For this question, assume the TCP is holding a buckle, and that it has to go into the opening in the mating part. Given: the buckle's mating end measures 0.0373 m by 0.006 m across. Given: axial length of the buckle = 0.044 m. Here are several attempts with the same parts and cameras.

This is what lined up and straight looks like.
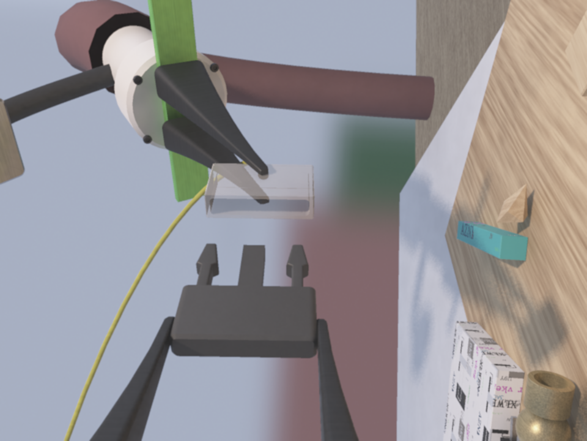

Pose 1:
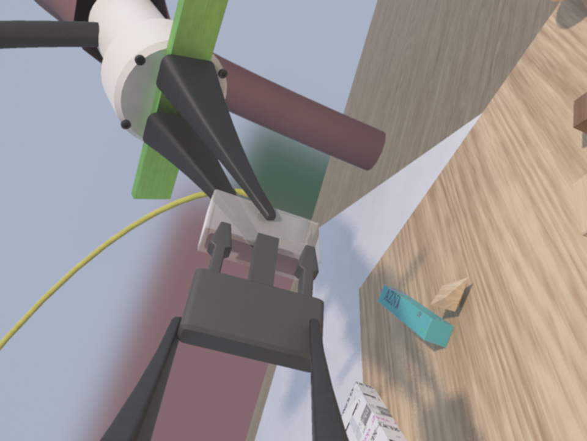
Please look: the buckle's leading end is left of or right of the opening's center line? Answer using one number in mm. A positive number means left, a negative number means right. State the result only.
-2
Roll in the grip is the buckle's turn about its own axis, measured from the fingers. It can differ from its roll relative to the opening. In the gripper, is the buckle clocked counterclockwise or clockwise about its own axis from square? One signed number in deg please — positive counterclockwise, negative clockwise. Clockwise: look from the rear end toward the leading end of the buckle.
-17.1
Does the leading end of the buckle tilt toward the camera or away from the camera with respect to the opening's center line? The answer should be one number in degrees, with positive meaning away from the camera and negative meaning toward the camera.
-9.2
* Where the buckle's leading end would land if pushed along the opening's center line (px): [266, 238]

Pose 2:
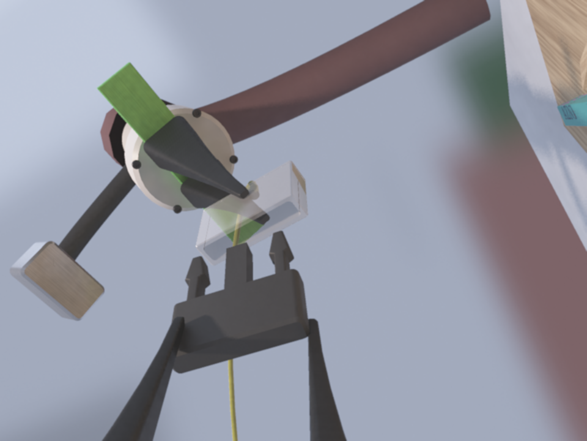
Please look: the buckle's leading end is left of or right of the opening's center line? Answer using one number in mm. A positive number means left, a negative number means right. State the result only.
3
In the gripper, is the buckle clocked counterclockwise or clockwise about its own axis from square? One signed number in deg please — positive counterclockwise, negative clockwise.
19.2
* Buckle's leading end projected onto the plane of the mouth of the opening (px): [241, 233]

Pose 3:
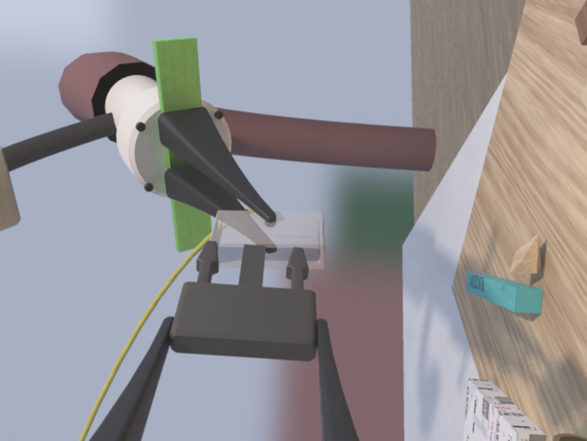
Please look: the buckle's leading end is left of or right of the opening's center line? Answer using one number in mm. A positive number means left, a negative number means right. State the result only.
5
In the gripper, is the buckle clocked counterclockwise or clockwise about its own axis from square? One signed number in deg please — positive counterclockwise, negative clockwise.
-4.2
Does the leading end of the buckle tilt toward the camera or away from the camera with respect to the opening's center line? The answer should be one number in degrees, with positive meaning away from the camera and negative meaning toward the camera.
-5.6
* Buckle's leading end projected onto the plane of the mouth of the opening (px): [256, 239]

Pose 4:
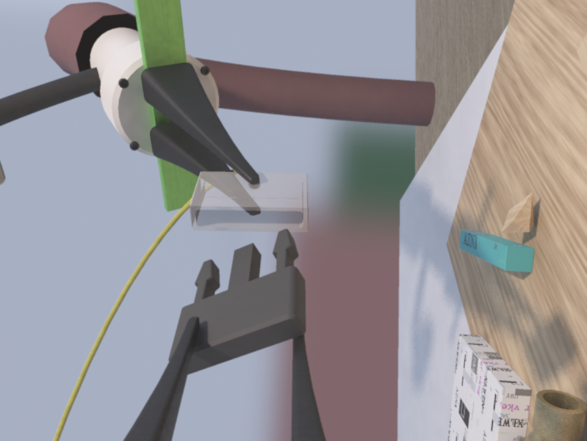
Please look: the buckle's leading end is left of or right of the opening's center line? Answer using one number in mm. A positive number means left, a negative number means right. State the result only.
-1
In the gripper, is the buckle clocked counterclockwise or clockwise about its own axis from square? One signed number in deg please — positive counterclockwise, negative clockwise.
27.2
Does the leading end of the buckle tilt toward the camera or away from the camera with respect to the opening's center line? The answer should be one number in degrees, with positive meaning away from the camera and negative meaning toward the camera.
0.0
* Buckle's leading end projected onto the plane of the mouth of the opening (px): [250, 231]

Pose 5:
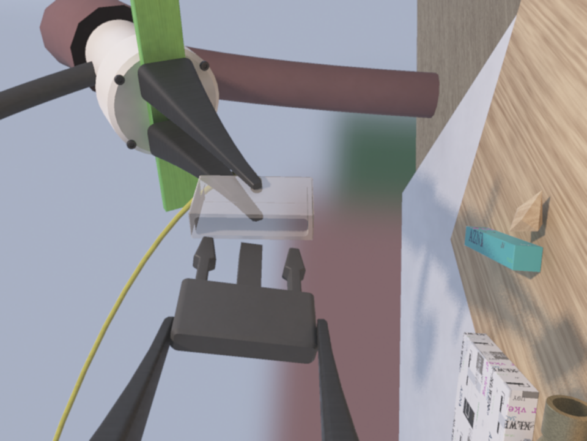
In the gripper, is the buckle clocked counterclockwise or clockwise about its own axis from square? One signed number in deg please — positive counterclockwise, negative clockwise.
-10.1
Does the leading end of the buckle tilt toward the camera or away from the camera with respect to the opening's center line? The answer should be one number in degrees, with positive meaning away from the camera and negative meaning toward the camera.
-0.4
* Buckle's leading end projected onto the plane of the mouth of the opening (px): [251, 244]

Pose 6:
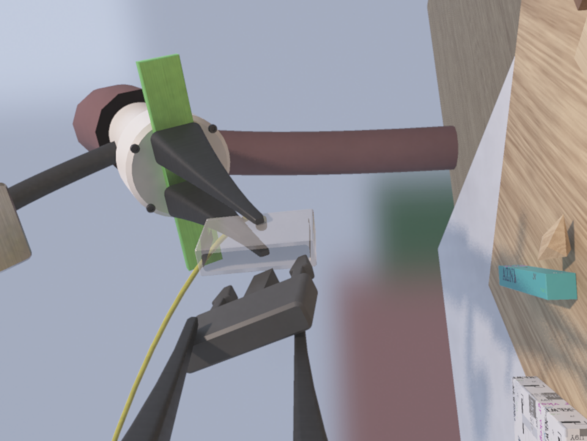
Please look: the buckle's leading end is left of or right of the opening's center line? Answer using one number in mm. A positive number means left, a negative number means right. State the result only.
-5
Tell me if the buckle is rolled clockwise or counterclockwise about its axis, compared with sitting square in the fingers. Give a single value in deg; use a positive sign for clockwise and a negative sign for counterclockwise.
-26.3
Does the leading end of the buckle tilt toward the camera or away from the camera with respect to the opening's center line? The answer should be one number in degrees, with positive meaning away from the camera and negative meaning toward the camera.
9.4
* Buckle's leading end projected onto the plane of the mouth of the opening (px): [267, 273]

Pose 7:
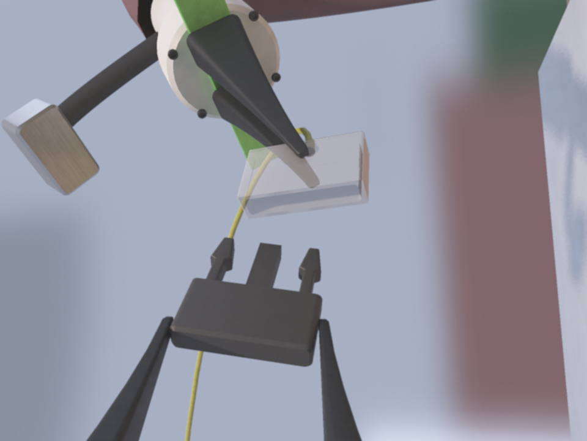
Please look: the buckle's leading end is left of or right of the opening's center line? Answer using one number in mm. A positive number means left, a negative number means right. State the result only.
7
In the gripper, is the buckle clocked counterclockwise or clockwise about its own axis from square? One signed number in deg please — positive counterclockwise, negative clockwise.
-0.7
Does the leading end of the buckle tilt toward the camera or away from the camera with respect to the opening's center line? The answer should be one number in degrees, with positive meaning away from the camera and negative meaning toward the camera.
9.8
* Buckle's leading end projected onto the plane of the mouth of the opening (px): [273, 234]
